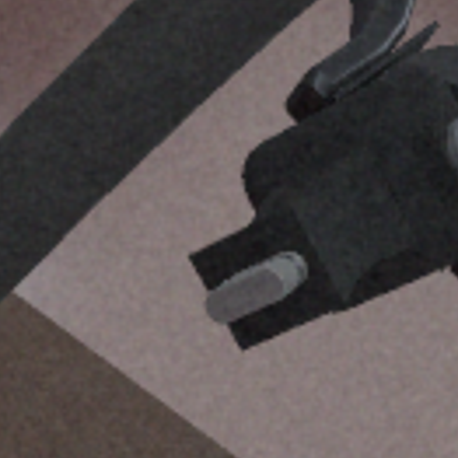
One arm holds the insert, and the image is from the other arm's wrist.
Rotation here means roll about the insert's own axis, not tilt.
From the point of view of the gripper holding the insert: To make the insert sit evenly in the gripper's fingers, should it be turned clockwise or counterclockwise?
clockwise
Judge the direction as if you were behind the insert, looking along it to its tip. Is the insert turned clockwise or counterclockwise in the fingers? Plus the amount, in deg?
21° counterclockwise
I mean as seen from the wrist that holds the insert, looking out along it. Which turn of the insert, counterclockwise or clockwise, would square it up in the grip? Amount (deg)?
21° clockwise
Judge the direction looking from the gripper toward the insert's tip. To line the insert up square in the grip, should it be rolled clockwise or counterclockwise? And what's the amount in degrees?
21° clockwise
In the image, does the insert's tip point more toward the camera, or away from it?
toward
